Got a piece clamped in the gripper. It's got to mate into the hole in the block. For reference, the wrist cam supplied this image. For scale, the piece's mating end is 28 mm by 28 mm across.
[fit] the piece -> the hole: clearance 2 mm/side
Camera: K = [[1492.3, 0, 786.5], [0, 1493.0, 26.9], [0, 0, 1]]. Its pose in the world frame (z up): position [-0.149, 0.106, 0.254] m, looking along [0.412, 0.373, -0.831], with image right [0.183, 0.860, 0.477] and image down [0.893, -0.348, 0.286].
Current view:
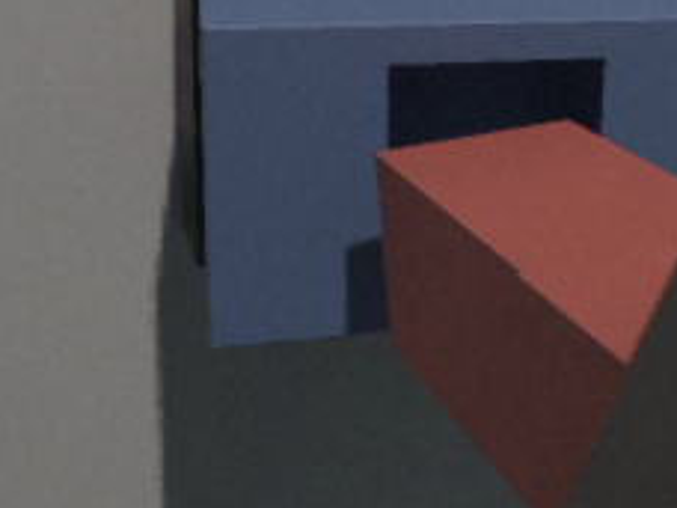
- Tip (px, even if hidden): (479, 229)
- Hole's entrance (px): (496, 162)
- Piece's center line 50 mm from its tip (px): (626, 347)
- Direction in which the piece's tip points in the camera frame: [-0.51, -0.15, 0.85]
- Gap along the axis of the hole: 13.3 mm
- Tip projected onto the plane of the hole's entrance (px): (463, 193)
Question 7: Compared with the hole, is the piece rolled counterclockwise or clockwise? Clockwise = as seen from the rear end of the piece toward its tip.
Counterclockwise
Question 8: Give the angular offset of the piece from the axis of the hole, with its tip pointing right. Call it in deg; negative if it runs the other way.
-11.3
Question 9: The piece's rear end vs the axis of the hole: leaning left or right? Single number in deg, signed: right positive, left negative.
11.3
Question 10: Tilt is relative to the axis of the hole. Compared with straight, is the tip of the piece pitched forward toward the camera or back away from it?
The tip is pitched back away from the camera.
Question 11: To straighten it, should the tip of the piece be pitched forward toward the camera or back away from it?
The tip should be pitched forward toward the camera.
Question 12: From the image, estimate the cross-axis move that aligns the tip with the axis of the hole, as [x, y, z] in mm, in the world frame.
[-3.0, 5.9, 0.6]
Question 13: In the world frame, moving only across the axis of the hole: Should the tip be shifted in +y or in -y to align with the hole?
+y
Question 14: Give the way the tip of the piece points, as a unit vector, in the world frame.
[0.12, -0.07, -0.99]
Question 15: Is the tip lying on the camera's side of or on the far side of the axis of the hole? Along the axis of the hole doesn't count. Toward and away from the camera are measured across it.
Far side
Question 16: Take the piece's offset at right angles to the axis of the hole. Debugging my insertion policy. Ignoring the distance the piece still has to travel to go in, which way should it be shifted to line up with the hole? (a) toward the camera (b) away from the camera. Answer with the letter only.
a
